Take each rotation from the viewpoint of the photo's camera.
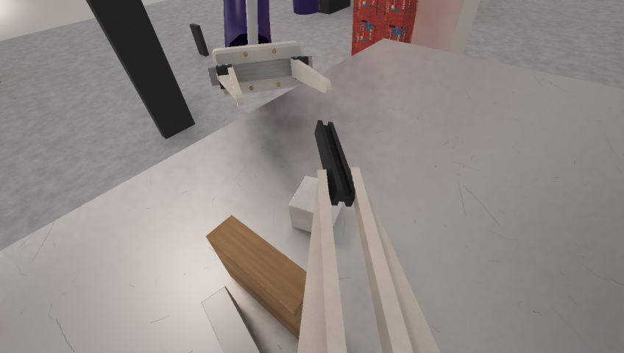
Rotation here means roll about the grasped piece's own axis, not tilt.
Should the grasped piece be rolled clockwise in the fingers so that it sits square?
no
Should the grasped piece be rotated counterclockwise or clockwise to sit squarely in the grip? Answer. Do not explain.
counterclockwise
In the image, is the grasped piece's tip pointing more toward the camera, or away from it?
away
